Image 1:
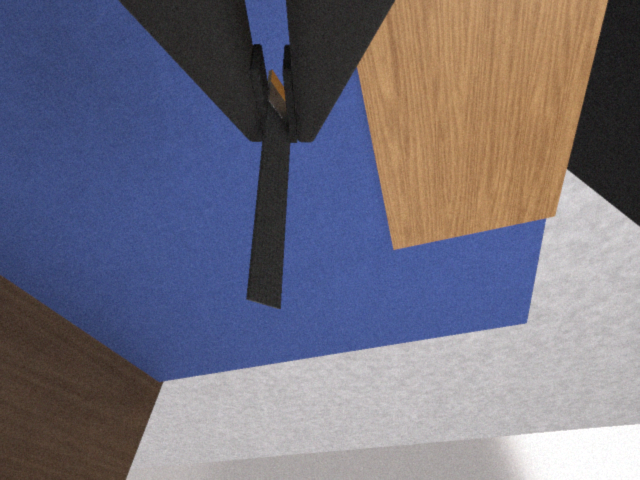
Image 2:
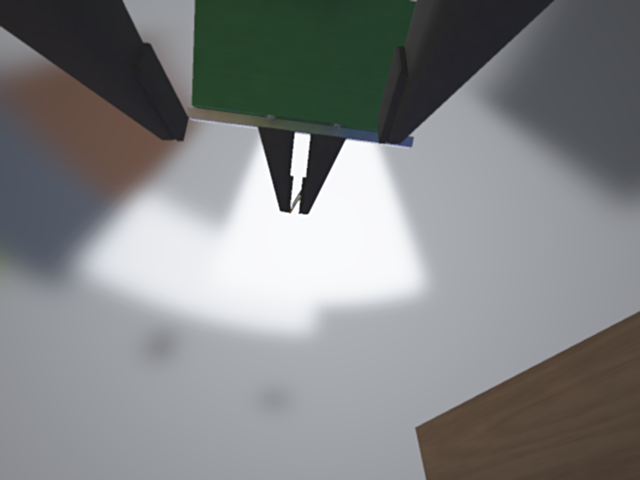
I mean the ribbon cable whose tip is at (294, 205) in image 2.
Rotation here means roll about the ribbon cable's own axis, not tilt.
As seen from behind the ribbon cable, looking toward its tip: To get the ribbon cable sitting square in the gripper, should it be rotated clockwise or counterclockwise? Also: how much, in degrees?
clockwise, 25°
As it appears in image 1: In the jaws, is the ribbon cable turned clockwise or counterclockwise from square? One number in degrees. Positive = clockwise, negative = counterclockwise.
-25
